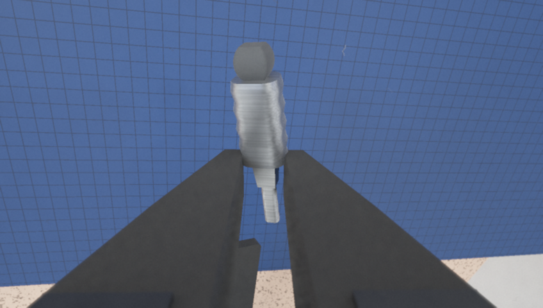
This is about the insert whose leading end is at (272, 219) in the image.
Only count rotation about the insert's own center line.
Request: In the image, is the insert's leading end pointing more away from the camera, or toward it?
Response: Away
